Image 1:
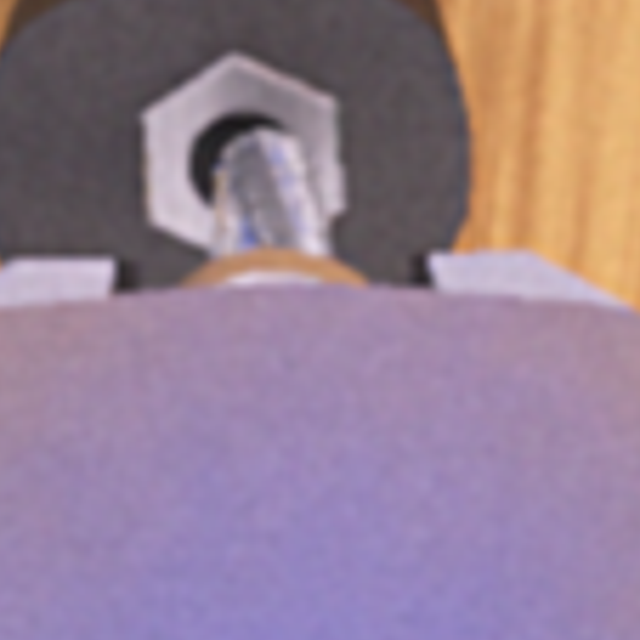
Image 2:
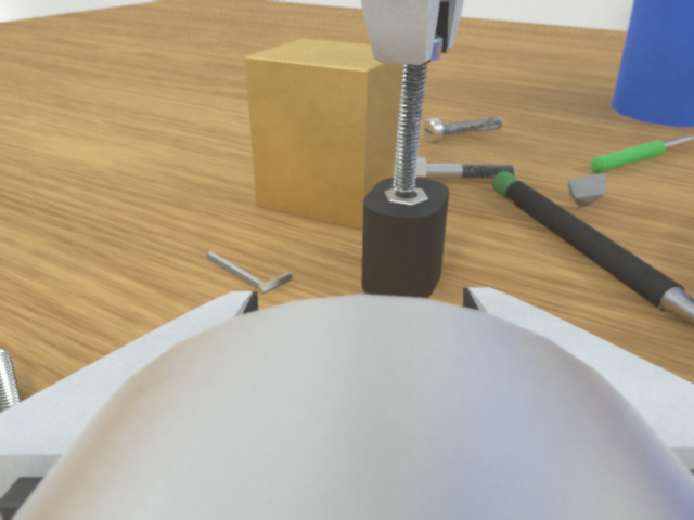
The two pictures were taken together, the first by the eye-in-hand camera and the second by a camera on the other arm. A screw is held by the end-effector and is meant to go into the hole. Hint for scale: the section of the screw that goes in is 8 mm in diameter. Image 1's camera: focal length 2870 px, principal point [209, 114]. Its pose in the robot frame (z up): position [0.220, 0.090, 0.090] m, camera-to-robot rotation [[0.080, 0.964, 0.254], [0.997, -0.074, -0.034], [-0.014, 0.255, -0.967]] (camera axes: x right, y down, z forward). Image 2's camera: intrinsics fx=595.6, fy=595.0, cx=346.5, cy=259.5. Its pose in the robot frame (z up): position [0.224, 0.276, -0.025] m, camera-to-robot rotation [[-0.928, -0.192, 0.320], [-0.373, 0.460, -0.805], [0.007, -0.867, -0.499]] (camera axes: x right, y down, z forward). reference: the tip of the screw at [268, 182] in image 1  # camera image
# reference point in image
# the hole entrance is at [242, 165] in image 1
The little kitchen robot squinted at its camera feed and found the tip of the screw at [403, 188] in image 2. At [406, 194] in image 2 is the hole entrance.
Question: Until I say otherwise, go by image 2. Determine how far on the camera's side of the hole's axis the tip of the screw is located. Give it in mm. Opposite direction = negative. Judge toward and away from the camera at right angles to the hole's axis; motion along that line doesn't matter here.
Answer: 1.6

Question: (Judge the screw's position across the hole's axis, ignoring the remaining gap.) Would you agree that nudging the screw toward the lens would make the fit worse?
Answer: Yes

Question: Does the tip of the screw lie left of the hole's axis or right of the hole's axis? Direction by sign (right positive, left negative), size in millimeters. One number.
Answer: -1.1

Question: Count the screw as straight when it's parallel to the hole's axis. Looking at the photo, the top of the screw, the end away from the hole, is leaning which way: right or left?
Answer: right

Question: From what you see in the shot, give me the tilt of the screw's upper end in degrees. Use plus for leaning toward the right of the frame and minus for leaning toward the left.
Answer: 2°

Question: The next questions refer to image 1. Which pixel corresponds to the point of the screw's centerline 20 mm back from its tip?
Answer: [270, 256]

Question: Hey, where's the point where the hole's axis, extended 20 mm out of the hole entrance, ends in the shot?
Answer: [242, 247]

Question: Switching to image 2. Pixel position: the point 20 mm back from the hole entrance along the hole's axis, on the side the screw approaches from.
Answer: [409, 140]

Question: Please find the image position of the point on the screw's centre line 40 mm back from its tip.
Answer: [414, 73]

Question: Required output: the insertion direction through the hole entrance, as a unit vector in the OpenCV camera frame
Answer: [-0.01, 0.87, 0.50]

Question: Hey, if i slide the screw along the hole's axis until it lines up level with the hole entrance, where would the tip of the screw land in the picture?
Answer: [403, 195]

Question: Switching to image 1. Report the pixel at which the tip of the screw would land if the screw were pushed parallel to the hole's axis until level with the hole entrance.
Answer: [268, 171]
